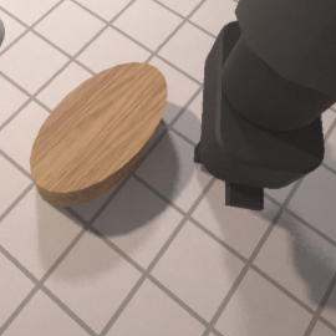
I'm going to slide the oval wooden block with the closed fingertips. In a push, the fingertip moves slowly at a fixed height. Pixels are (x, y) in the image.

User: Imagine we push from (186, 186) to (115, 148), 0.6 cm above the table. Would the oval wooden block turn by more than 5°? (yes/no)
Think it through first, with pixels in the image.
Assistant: In the image, it goes mostly left.
The center of mass is at (100, 133). Projected to the push's height, it's at (99, 140).
The push's line passes through the center of mass.
Pushing left, through the center of mass, slides it with almost no turn.
Answer: no
